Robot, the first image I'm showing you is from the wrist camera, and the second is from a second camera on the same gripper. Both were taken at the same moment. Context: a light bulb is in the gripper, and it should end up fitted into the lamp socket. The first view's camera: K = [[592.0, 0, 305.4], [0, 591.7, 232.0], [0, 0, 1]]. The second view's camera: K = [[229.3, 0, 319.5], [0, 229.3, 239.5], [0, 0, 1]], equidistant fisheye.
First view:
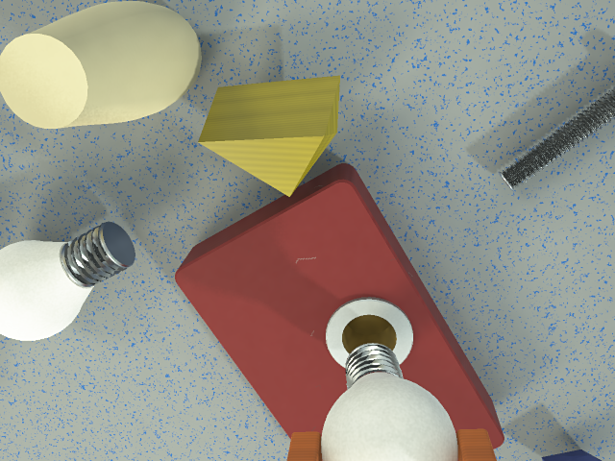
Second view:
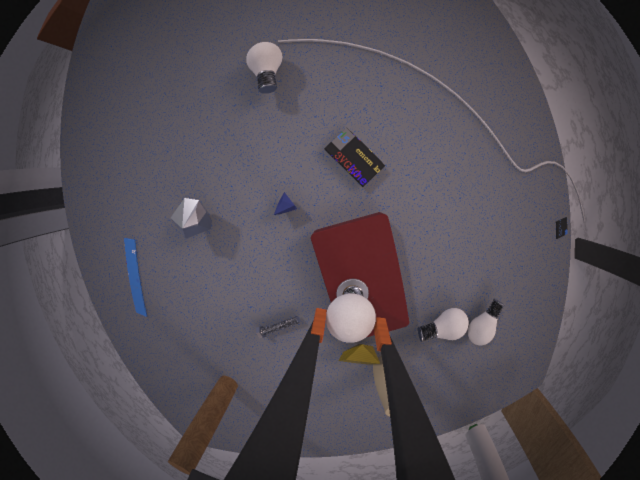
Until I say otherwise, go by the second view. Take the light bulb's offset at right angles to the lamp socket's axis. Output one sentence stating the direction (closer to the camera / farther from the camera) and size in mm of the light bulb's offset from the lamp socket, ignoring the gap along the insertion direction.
The light bulb is 3.9 mm closer to the camera.

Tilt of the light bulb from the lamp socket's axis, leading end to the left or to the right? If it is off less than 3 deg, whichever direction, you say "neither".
right

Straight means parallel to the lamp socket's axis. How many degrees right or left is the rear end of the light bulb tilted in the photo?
6° left.
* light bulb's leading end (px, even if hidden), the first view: (371, 365)
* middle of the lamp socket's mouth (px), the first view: (369, 338)
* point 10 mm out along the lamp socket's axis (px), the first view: (369, 355)
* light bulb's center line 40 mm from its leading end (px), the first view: (390, 453)
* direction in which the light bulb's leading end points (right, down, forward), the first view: [-0.01, -0.33, 0.94]
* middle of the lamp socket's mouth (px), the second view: (352, 294)
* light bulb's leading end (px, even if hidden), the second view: (353, 294)
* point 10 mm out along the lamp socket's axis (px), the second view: (353, 299)
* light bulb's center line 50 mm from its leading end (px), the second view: (349, 328)
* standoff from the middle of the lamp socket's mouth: 0.92 cm
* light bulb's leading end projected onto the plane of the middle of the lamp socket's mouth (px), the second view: (353, 290)
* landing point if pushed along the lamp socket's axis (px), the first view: (371, 349)

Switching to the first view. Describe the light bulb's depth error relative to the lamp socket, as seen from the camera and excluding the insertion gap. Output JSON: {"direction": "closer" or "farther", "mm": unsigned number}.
{"direction": "farther", "mm": 4.0}

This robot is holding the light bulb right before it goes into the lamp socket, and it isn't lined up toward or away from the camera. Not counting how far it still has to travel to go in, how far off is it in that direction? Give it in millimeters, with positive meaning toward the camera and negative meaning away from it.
-4.0 mm
